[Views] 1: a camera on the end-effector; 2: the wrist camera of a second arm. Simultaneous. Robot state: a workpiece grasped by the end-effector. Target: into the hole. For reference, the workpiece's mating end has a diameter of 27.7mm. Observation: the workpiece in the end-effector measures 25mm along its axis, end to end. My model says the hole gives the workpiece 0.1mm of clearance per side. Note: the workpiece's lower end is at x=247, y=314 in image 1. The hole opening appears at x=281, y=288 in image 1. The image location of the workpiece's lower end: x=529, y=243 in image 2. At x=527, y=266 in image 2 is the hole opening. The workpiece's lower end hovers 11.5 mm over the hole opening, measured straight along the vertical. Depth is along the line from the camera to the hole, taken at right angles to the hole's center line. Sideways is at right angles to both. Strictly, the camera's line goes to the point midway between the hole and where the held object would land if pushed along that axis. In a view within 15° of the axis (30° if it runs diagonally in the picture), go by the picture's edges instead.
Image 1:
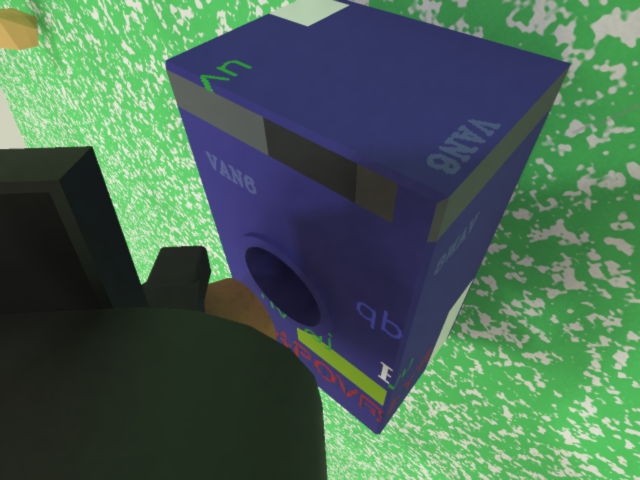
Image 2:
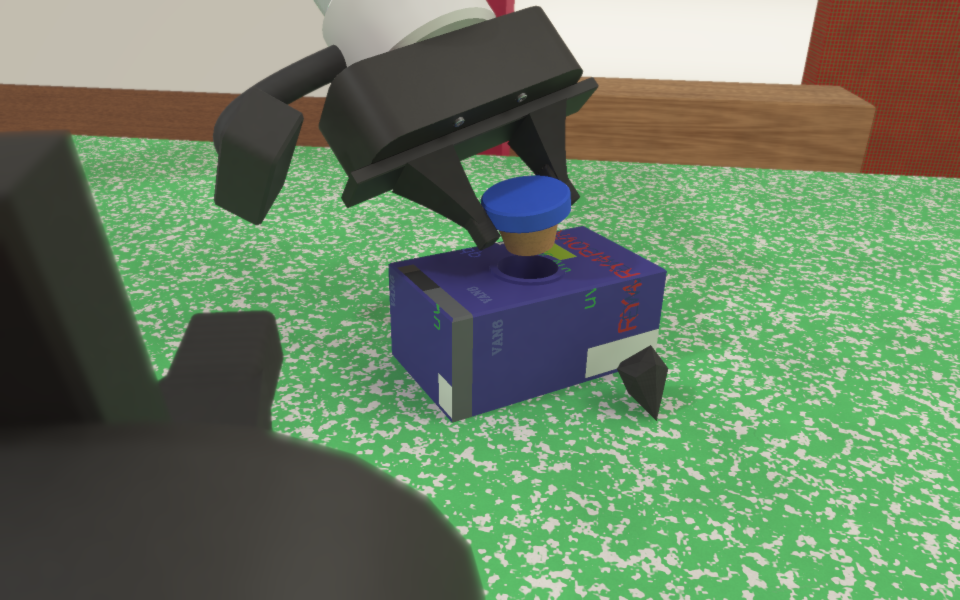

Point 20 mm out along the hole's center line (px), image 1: x=225, y=340
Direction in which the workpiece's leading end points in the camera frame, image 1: [0.67, -0.44, 0.60]
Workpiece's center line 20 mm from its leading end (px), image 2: x=525, y=203
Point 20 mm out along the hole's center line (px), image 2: x=529, y=225
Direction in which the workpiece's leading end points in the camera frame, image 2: [0.13, 0.83, 0.54]
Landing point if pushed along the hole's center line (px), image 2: x=528, y=267
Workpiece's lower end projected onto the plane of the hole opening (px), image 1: x=278, y=286

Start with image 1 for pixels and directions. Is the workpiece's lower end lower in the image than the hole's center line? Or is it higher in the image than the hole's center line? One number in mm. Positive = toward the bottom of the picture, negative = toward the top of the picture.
-0.9

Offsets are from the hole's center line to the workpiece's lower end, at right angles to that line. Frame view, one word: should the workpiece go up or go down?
down

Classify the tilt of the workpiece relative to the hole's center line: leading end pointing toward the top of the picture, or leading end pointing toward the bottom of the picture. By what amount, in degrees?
Down, 7°

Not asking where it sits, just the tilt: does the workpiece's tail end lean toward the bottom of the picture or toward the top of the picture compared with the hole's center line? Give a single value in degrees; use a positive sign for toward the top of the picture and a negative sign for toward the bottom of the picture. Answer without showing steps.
7

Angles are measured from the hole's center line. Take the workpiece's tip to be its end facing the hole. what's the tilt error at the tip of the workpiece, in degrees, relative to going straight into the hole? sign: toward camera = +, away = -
-8°

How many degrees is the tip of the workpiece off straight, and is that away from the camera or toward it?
8°, away from the camera

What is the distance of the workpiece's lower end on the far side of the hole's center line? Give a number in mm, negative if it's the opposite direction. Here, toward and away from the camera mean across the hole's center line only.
0.4

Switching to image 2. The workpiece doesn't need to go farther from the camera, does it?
Yes, it does.

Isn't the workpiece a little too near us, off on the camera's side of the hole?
Yes
